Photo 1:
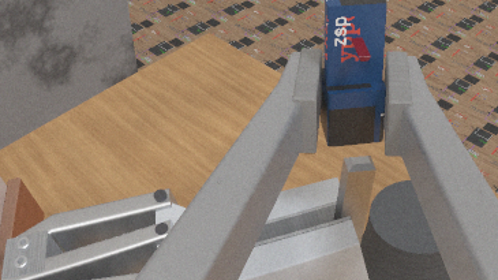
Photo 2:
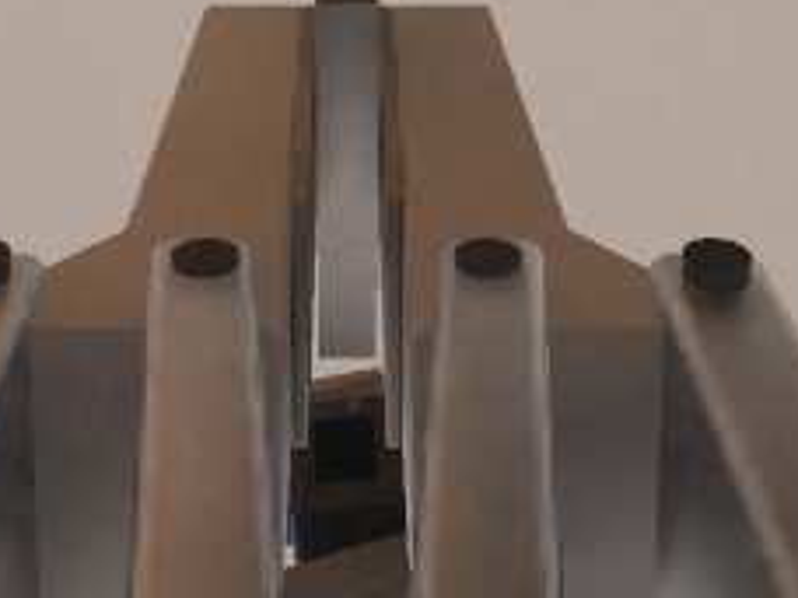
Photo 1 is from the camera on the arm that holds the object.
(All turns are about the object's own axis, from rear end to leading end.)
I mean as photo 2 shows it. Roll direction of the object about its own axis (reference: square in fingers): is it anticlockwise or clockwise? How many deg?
13° clockwise

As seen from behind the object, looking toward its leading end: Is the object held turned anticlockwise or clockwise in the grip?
Anticlockwise

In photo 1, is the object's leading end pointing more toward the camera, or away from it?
Away

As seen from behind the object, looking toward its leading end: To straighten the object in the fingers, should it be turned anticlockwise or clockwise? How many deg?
13° clockwise
